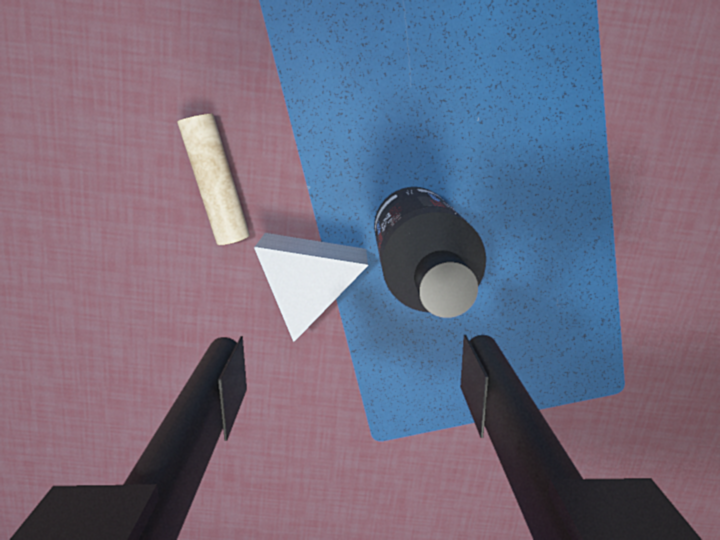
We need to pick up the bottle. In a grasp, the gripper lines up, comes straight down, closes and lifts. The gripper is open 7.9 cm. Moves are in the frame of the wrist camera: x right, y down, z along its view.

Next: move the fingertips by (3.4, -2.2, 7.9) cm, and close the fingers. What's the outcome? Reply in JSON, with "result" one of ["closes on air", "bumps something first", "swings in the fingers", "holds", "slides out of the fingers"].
{"result": "holds"}

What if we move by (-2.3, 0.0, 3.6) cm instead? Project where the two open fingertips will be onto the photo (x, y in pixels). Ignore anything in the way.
(211, 347) and (391, 345)

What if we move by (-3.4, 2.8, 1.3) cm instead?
(166, 428) and (369, 426)

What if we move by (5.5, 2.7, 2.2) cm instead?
(393, 418) and (584, 416)

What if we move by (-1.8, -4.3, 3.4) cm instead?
(221, 248) and (403, 247)

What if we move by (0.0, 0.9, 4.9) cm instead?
(269, 363) and (440, 361)

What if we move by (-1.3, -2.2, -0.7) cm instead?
(202, 303) and (427, 301)

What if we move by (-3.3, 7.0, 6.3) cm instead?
(207, 482) and (368, 480)

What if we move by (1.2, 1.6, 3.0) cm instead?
(289, 388) and (475, 386)
